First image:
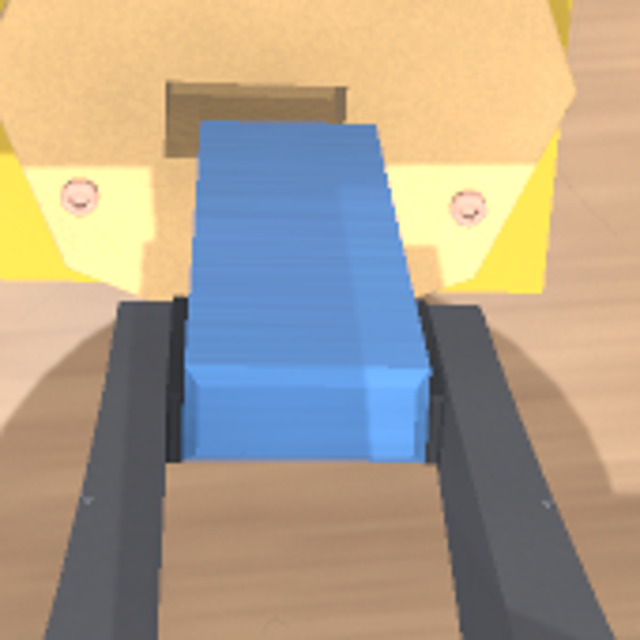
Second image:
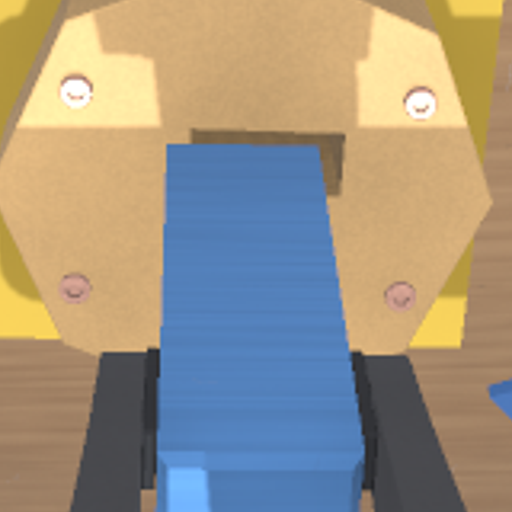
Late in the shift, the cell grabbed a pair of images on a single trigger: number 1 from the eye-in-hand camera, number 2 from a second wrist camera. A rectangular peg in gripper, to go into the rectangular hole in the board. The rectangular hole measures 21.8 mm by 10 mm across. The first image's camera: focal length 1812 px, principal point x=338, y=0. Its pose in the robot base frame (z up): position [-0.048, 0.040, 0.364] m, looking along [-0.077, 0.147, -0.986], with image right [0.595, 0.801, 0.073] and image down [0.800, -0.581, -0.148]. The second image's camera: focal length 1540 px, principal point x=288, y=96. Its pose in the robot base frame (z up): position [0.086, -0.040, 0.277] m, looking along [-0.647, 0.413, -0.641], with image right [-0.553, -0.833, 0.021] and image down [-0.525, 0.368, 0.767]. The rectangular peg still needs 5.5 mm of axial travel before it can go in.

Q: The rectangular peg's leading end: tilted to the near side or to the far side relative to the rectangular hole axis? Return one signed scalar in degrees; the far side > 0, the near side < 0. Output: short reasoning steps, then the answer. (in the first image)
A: If it were straight, the rectangular peg would be seen about 23° from end-on
It's seen about 20° from end-on
Its back end leans 23 - 20 = 3° to the near side, so its leading end points to the far side
=> 3
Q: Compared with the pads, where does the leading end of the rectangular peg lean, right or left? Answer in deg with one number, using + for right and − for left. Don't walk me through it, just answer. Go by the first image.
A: 0
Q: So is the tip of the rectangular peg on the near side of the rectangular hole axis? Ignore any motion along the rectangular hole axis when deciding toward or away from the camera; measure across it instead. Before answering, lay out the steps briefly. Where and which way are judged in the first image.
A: The first image: leading end at x=287, y=154, rectangular hole at x=255, y=122
The second image: leading end at x=241, y=168, rectangular hole at x=266, y=163
Let g be the gap along the axis, d the offset away from the first image's camera, and s the offset to the right in the first image
s ≈ 3.6 mm
In the first image it looks 3.9 mm out along the axis: 0.38 g + 0.93 d - 0.02 s = 3.9
In the second image it looks 0.4 mm out along the axis: 0.44 g - 0.9 d - 0.05 s = 0.4
Solving: g = 5.5 mm, d = 2.0 mm
=> No
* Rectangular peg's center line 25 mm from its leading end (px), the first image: x=293, y=234
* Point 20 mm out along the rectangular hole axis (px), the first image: x=257, y=190
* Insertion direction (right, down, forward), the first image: [-0.05, -0.31, 0.95]
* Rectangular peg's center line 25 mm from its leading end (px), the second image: x=246, y=268
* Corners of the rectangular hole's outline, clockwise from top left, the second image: x=190, y=128, x=345, y=133, x=340, y=196, x=188, y=192
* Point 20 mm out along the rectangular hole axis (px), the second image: x=272, y=230
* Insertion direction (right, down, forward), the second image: [-0.05, -0.40, 0.92]
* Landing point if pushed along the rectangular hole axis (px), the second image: x=240, y=151
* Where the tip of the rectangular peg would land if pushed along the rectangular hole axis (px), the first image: x=286, y=136
